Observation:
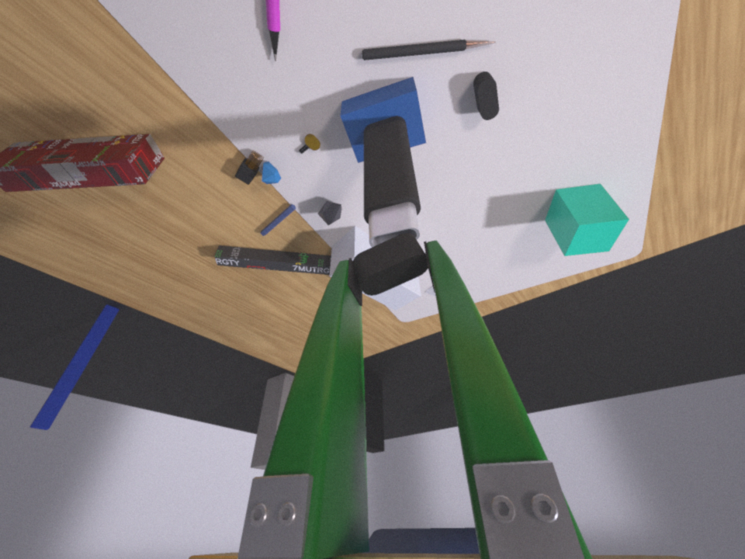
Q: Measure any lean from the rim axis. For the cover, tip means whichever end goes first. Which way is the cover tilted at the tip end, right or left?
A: Left
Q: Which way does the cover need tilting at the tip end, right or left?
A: Right
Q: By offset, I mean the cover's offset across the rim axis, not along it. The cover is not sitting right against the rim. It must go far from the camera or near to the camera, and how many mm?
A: Far from the camera, by 15.4 mm.
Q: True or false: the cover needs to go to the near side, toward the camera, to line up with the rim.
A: False
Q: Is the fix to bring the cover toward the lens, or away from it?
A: Away from the lens, 15.4 mm.
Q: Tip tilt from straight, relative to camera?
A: 3° away from the camera.
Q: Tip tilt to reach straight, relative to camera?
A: 3° toward the camera.
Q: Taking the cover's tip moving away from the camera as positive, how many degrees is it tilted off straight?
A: 3°
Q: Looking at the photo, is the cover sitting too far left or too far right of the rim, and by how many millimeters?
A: Too far left, 5.7 mm
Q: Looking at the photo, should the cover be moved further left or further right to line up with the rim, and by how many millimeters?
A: Further right, 5.7 mm
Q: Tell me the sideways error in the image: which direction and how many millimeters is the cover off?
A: Left, 5.7 mm
